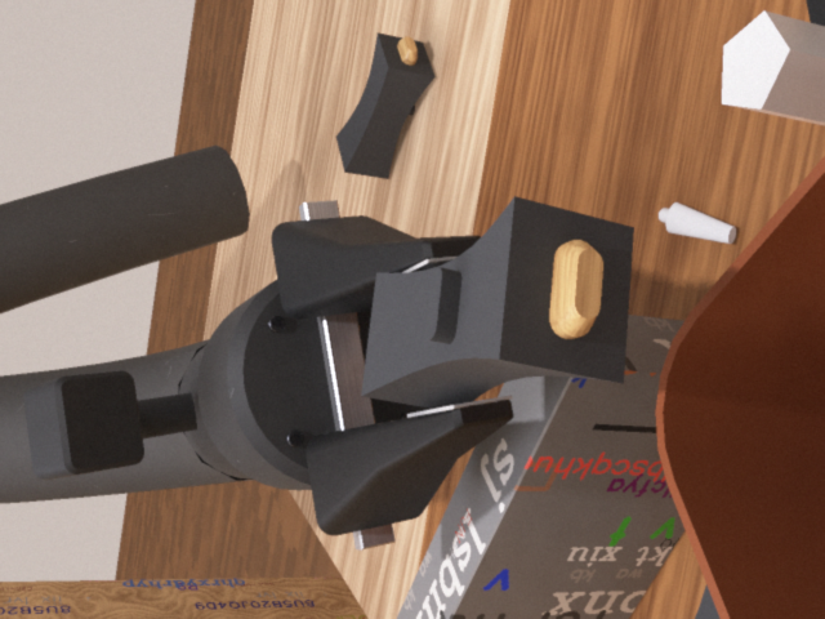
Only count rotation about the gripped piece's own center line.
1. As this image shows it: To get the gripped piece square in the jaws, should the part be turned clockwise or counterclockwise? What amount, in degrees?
counterclockwise, 17.8°
